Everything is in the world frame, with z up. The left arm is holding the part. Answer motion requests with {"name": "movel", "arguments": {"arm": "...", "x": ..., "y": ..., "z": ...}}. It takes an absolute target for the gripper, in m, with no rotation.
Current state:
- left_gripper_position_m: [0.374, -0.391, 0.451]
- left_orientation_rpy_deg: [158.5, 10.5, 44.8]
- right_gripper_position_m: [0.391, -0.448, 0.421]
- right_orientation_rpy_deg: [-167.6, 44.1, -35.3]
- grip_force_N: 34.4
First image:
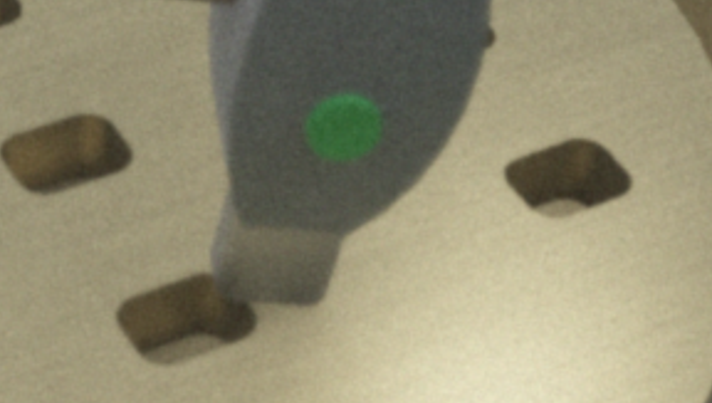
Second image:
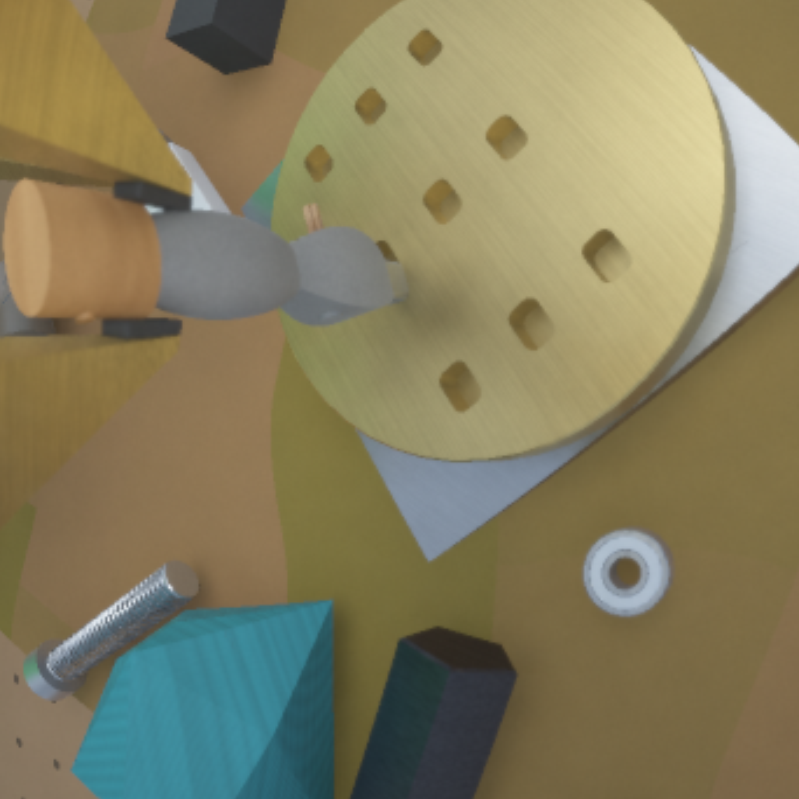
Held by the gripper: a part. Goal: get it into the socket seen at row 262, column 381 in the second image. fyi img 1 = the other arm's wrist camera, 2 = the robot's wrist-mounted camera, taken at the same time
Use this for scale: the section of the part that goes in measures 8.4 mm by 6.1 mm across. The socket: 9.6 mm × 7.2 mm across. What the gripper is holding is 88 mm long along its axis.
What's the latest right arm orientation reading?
[-167.6, 44.1, -35.3]
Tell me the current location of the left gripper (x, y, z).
[0.374, -0.391, 0.451]
